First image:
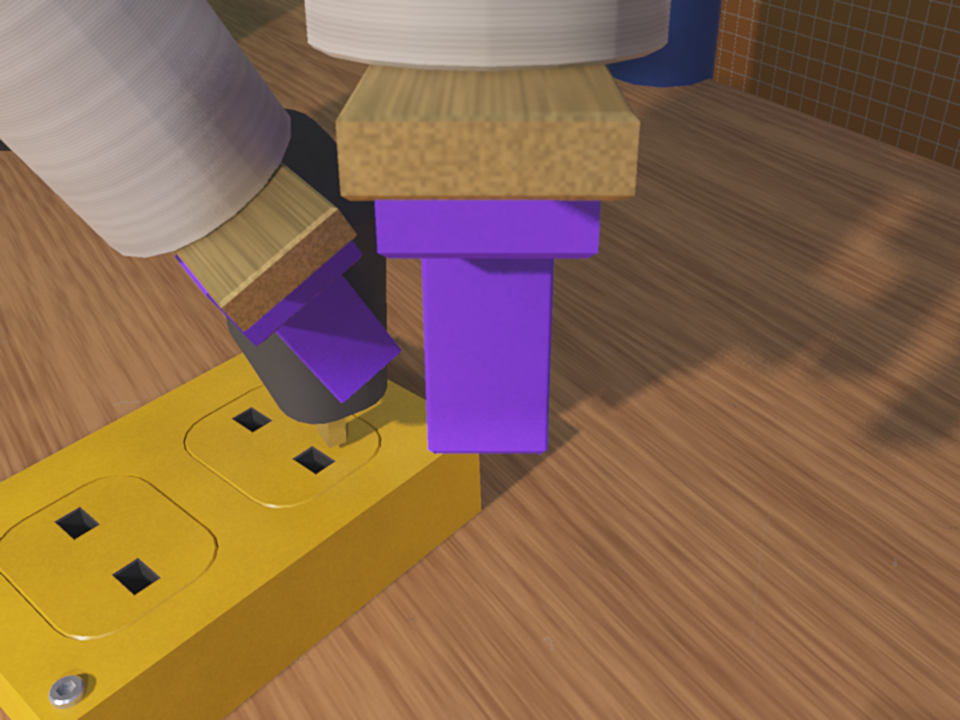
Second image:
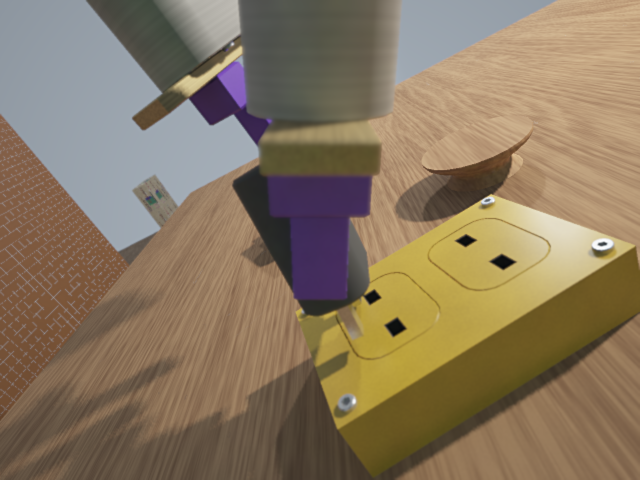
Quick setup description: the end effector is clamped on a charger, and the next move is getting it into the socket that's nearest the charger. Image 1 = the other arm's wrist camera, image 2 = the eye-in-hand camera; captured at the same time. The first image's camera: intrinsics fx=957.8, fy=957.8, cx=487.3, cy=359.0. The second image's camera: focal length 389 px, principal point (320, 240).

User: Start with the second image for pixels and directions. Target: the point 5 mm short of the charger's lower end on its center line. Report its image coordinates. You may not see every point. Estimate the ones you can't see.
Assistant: (352, 305)

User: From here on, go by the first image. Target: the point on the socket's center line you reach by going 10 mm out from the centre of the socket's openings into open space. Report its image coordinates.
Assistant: (275, 403)

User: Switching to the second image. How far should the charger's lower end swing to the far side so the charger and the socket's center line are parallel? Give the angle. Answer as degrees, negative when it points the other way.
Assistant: +9

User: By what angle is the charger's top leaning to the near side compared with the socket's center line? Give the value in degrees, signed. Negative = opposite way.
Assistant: -9

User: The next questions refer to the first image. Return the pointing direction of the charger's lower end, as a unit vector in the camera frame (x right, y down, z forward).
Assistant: [-0.06, 0.73, 0.68]

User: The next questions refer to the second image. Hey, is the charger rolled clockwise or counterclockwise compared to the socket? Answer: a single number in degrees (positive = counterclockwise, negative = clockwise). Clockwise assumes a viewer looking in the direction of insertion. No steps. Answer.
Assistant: -15

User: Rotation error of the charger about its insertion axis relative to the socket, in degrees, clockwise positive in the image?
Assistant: +15

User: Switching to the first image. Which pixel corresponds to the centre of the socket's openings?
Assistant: (282, 439)

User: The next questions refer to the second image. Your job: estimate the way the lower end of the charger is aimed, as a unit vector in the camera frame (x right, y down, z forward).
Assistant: [0.45, 0.86, 0.26]

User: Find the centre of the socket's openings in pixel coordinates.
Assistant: (382, 310)

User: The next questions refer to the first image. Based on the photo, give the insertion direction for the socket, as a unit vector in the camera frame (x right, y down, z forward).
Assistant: [0.03, 0.82, 0.57]

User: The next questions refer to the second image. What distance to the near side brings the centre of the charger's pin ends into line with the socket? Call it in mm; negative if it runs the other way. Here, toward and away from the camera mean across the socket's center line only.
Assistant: -1.0

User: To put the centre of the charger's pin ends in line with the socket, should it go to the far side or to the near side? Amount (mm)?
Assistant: far side, 1.0 mm

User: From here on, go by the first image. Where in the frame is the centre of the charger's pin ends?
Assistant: (310, 406)

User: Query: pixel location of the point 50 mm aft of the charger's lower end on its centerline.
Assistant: (294, 223)

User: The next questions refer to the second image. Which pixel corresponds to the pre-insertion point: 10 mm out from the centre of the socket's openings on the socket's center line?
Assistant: (372, 290)

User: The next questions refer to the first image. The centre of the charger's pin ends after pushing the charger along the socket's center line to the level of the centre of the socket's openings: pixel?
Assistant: (312, 419)

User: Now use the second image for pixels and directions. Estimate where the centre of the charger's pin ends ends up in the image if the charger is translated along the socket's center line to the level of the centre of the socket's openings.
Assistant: (362, 324)

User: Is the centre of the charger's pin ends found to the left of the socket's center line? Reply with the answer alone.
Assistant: yes

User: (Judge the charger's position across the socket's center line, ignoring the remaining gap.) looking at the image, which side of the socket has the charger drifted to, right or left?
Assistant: left

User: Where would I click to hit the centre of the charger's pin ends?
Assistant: (357, 316)

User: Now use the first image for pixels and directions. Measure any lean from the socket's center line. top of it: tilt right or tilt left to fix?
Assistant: left

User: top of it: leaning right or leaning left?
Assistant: right

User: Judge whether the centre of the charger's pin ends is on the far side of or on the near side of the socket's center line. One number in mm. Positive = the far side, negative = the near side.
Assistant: +5.3

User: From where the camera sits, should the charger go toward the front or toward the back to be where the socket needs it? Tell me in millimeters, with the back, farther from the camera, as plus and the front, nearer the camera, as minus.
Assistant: -5.3 mm
